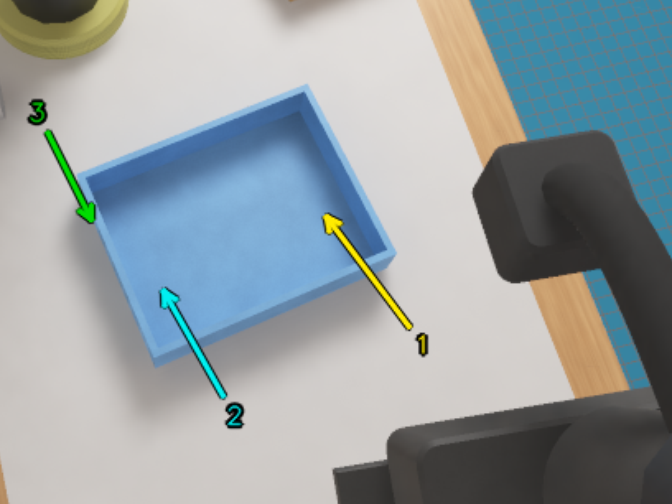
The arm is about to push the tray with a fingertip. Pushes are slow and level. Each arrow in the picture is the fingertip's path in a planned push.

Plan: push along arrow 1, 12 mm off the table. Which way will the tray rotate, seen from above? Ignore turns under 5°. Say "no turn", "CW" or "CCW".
CCW
